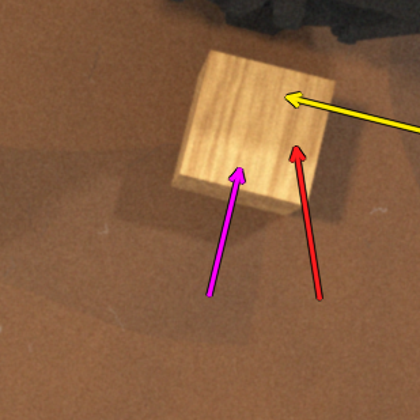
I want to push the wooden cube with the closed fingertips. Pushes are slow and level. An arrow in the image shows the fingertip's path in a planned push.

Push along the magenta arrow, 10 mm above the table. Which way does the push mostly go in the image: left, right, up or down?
up

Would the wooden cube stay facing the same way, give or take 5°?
Yes
